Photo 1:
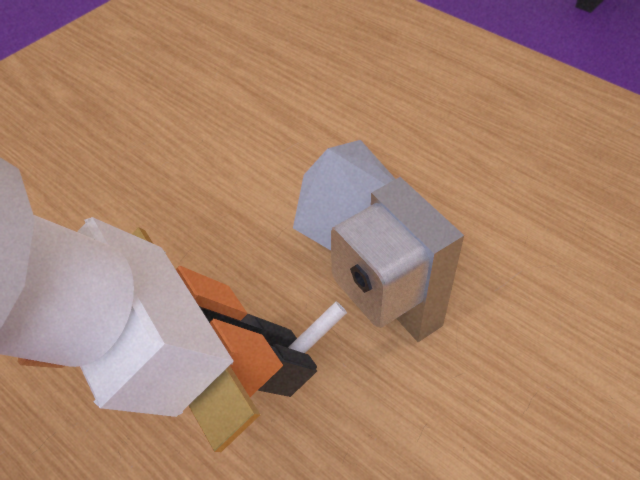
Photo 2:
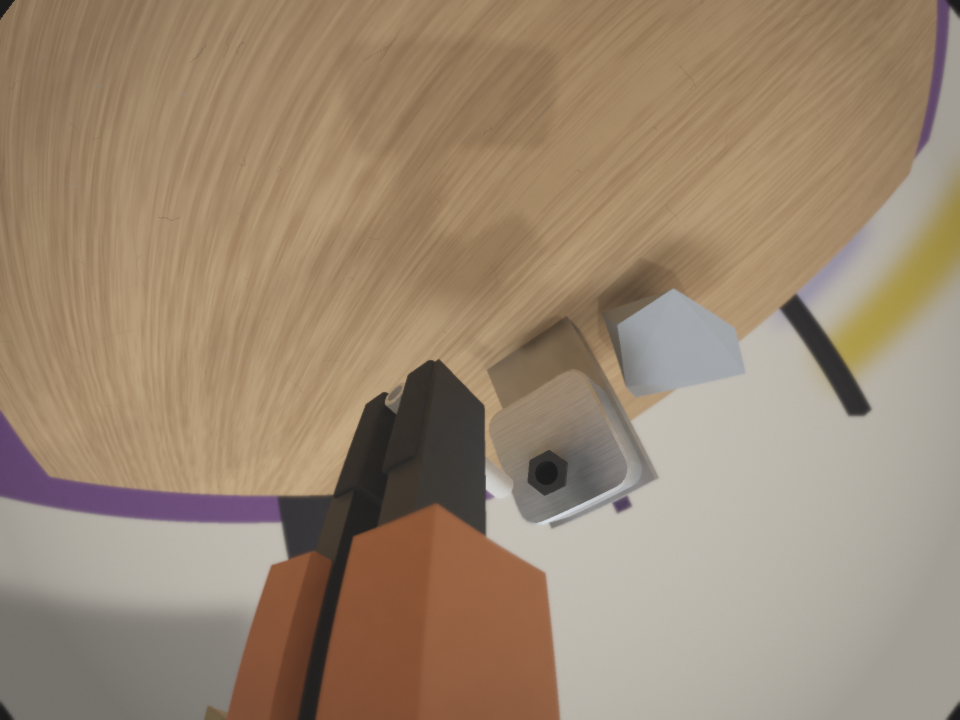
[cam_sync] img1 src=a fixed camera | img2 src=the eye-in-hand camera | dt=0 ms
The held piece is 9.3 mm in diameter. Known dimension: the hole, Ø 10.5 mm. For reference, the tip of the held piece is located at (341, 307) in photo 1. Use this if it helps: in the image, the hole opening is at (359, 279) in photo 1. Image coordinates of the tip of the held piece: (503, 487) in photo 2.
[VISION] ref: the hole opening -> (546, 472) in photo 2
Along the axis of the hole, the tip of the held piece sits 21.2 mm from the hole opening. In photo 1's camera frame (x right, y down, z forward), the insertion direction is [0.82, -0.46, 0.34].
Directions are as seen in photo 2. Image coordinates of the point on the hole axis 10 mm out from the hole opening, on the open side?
(536, 472)

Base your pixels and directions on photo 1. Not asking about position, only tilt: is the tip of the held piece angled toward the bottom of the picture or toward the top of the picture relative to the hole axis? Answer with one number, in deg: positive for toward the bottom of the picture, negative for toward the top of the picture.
-12

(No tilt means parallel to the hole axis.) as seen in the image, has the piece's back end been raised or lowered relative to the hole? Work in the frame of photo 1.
it's been lowered.

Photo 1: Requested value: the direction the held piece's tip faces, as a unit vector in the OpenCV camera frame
[0.71, -0.70, -0.13]

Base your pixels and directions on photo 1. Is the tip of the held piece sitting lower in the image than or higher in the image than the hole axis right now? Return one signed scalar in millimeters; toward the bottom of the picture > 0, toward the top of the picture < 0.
8.3

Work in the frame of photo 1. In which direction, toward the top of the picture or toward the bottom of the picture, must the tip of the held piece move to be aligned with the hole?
up

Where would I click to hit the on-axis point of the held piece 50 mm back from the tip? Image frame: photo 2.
(411, 408)

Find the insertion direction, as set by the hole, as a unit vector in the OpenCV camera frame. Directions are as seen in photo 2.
[0.55, 0.28, 0.79]

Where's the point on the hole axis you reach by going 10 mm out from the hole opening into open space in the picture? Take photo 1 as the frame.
(346, 287)

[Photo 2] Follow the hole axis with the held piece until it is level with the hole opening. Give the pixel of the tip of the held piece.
(527, 486)

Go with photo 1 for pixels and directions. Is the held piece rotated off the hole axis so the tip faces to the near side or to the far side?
near side

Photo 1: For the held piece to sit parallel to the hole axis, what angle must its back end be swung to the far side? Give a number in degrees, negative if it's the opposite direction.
-29

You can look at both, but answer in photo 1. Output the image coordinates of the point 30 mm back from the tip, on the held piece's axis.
(304, 342)

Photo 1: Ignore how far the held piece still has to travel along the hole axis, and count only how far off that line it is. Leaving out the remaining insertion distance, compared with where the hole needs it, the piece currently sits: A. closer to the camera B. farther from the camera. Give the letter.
A

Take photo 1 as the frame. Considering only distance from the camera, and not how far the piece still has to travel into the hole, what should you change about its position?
Move it farther from the camera

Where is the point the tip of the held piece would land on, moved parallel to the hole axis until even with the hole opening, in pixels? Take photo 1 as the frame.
(370, 289)

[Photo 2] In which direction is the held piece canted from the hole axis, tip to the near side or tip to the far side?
near side
